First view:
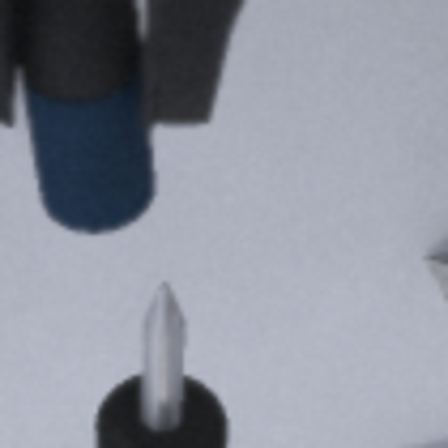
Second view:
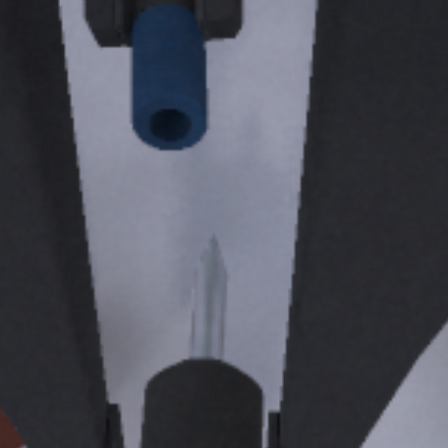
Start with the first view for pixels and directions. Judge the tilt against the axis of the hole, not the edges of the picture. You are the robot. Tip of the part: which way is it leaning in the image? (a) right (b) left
a
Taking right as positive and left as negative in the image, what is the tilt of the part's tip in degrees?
4°
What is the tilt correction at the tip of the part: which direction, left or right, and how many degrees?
Left, 4°
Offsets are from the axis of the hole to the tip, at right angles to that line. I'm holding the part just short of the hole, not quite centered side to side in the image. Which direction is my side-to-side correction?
Leftward.
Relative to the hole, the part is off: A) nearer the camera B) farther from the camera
B
